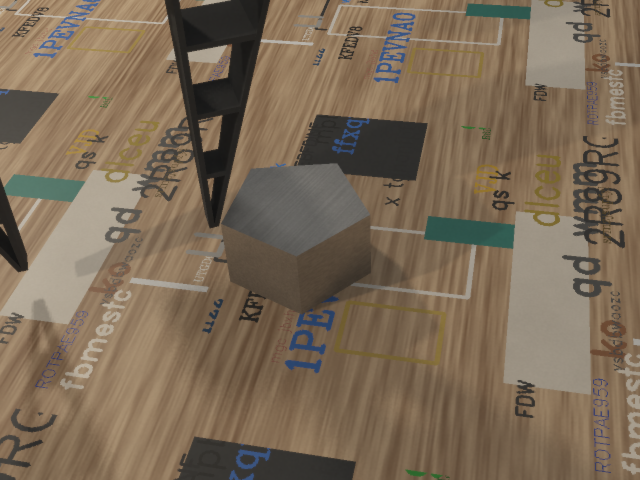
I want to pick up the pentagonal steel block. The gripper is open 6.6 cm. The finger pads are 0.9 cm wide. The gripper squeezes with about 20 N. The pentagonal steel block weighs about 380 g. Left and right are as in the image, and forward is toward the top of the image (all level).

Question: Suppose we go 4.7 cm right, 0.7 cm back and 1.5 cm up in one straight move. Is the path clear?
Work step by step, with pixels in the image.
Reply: Path of the gripper's tip: (119, 241) to (240, 218)
Height above the table: 1.2 cm to 2.6 cm
After 0.6 cm, a finger hits the pentagonal steel block at (239, 193).
Answer: No
